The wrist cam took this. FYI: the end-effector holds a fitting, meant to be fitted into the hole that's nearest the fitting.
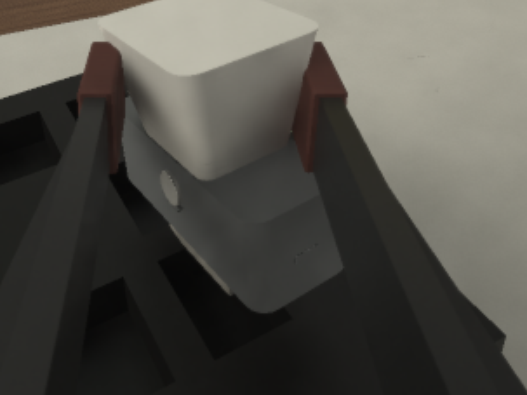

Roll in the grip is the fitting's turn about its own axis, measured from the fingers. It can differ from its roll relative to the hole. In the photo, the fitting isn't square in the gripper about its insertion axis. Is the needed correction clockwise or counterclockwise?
Clockwise
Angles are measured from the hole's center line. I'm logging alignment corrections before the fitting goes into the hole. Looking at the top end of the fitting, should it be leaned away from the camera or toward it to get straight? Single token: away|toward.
toward
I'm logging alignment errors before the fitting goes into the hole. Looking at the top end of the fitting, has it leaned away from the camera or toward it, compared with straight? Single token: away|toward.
away
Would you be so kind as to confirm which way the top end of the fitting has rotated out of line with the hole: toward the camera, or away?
Away
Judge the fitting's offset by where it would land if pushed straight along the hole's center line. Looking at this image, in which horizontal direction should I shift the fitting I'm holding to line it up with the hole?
To the left.
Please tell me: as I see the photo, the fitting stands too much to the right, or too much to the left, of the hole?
Too much to the right
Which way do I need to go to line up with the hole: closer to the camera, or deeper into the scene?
Closer to the camera.
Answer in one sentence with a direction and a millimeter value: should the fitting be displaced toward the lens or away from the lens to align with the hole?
It should be displaced 4.8 mm toward the lens.
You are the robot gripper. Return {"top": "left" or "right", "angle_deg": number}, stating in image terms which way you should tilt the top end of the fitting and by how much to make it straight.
{"top": "right", "angle_deg": 3}
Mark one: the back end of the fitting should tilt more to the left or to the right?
right
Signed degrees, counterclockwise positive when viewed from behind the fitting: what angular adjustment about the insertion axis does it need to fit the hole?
-5
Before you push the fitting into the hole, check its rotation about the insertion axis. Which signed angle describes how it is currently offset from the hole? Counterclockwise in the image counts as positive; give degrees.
+5°
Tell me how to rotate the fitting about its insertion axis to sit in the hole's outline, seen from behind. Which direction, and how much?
Clockwise, 5 degrees
